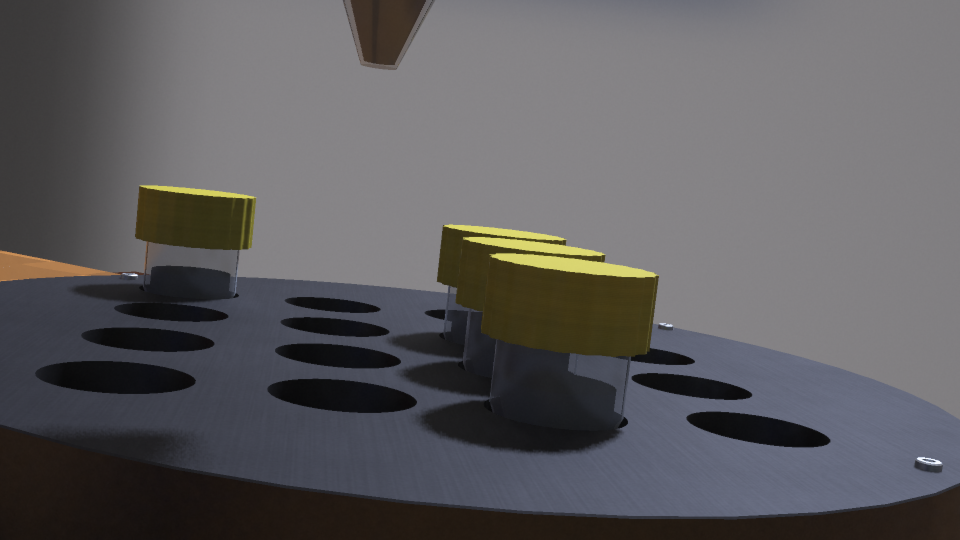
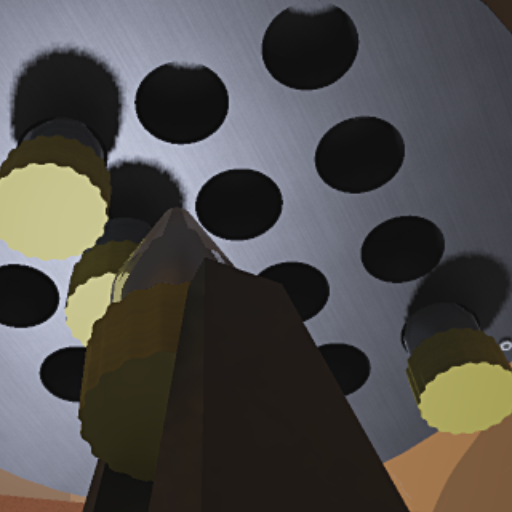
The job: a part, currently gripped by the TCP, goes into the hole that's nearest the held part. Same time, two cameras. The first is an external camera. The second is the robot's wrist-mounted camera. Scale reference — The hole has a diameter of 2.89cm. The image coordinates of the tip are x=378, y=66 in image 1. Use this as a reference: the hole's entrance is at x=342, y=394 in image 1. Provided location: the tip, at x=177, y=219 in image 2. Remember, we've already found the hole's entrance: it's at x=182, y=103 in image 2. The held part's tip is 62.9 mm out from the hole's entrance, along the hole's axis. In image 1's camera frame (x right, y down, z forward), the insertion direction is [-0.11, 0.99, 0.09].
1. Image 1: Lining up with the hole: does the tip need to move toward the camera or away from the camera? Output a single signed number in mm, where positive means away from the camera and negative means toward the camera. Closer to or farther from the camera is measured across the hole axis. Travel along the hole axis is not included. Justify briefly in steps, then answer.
Image 1: tip at x=378, y=66, hole at x=342, y=394
Image 2: tip at x=177, y=219, hole at x=182, y=103
Let g be the gap along the axis, d the offset away from image 1's camera, and s the offset to the right in image 1
s ≈ 0.4 mm
In image 1 it looks 60.6 mm out along the axis: 0.98 g + 0.21 d = 60.6
In image 2 it looks 26.2 mm out along the axis: 0.47 g + 0.82 d + 0.33 s = 26.2
Solving: g = 62.7 mm, d = -4.2 mm
Final answer: 4.2
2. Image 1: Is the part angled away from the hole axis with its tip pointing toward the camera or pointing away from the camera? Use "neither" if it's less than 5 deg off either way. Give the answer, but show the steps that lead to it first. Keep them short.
If it were straight, the part would be seen about 94° from end-on
It's seen about 96° from end-on
Its rear end leans 96 - 94 = 2° away from the camera, so its tip points toward the camera
Final answer: neither
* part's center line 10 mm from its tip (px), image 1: x=385, y=12
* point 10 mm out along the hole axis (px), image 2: x=182, y=119
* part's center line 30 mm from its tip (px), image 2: x=178, y=318
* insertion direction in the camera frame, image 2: [-0.03, -0.44, 0.90]
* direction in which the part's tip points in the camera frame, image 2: [-0.02, -0.47, 0.88]
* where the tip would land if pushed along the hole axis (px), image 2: x=175, y=93
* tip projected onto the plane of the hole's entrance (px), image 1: x=344, y=399
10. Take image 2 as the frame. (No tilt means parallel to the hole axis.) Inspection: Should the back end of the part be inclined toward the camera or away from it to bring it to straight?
The back end should be inclined 2° toward the camera.
